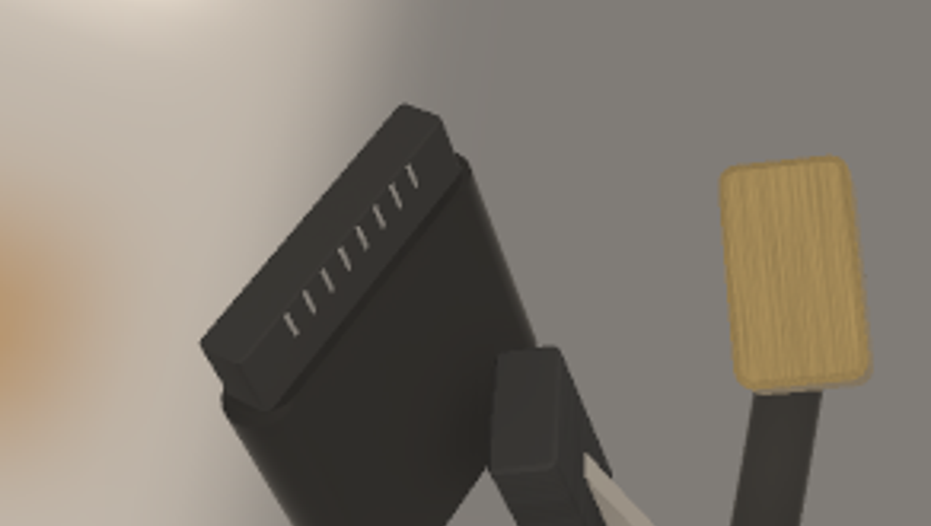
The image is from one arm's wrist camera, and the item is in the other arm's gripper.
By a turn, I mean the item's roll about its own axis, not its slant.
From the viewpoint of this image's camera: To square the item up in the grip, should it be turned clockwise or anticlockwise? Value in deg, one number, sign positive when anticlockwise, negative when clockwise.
31
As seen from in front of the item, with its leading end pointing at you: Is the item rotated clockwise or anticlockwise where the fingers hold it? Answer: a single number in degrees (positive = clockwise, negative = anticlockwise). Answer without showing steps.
31
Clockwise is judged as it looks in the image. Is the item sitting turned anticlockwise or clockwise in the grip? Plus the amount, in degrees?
31° clockwise
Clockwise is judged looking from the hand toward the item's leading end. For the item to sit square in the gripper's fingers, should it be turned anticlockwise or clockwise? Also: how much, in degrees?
31° clockwise
